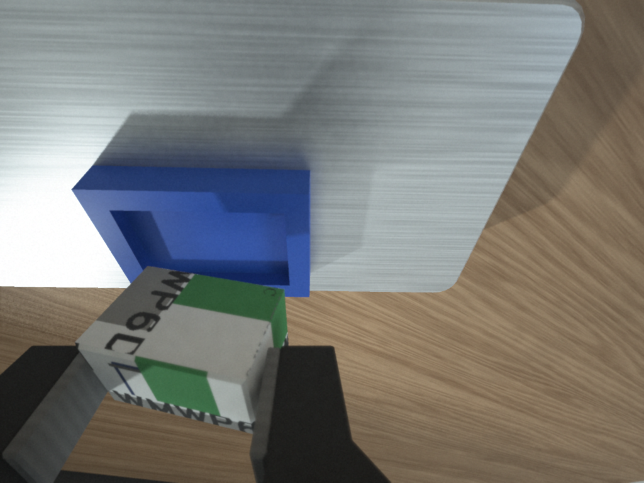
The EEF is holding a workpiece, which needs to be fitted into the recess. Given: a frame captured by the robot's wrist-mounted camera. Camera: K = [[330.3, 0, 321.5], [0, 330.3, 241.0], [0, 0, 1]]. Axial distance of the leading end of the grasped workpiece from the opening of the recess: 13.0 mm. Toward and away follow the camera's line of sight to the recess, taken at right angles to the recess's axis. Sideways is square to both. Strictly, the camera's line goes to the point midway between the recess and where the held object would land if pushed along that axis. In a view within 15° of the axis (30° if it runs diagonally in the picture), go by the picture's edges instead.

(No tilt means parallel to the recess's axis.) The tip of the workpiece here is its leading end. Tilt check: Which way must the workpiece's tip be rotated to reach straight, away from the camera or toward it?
The tip must be rotated 3° toward the camera.
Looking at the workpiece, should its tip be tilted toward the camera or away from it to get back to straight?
toward
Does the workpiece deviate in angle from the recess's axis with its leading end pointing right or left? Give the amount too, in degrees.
Right, 14 degrees
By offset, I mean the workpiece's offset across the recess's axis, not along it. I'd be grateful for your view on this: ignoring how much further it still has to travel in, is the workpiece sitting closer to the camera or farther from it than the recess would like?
farther
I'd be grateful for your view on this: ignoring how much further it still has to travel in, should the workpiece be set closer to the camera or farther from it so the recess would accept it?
closer
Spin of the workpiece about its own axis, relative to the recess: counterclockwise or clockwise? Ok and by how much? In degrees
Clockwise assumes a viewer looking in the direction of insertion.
Counterclockwise, 1 degree
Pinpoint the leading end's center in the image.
(222, 305)
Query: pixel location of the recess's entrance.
(210, 252)
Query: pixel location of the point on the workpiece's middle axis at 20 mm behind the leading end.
(171, 390)
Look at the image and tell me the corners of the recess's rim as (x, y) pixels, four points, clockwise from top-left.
(109, 210), (284, 213), (289, 285), (150, 283)
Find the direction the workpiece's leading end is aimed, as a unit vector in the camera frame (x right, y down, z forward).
[0.21, -0.59, 0.78]
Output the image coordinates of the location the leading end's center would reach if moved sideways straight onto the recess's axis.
(195, 296)
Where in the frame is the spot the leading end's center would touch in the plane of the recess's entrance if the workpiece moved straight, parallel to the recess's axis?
(233, 260)
